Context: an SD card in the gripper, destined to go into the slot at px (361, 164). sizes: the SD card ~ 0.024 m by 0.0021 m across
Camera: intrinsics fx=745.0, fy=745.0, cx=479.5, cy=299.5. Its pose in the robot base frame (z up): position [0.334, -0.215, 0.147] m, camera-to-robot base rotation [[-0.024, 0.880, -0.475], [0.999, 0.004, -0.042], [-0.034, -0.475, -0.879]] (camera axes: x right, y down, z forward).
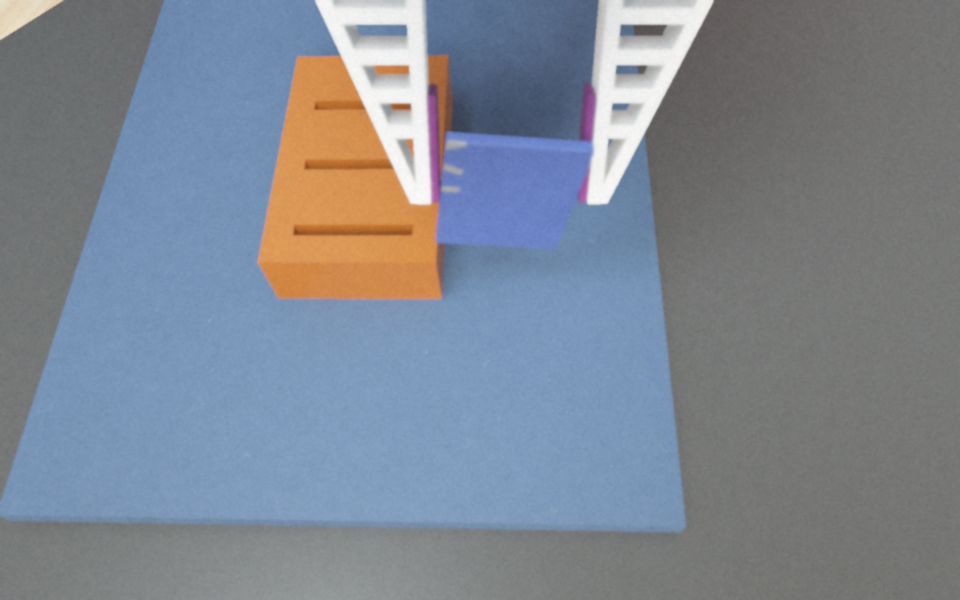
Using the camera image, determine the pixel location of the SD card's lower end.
(496, 241)

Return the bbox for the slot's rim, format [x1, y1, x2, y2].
[304, 159, 418, 169]

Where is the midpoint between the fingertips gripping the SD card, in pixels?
(508, 195)

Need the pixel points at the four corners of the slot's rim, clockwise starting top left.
(305, 159), (418, 159), (417, 169), (304, 169)

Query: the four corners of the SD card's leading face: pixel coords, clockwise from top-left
(435, 233), (555, 240), (555, 249), (435, 243)

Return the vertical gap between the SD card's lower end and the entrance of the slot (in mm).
2 mm

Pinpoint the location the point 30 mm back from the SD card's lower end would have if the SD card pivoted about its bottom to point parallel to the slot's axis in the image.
(493, 141)

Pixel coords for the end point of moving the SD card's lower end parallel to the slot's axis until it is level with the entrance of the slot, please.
(496, 246)

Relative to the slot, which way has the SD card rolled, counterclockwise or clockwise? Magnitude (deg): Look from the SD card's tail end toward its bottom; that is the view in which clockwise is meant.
counterclockwise, 1 degree

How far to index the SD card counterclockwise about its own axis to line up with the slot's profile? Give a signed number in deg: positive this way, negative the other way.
-1

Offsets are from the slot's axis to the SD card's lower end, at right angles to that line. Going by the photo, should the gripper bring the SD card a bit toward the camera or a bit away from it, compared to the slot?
A bit away from the camera, 26 mm.

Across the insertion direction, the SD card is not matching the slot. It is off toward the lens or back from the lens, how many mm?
Toward the lens, 26 mm.

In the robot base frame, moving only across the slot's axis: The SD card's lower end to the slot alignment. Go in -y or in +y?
-y

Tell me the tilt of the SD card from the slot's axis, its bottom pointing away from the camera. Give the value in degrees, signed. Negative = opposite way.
4

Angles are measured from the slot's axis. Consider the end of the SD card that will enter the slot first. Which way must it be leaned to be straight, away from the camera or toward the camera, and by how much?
Toward the camera, 4°

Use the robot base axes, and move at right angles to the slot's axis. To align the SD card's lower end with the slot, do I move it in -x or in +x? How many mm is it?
-x, 21 mm

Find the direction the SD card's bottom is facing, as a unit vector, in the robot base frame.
[-0.04, -0.14, -0.99]

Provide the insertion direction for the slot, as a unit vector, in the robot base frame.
[0.00, 0.00, -1.00]

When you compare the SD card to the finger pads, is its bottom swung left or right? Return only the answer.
left

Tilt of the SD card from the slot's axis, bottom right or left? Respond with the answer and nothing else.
left
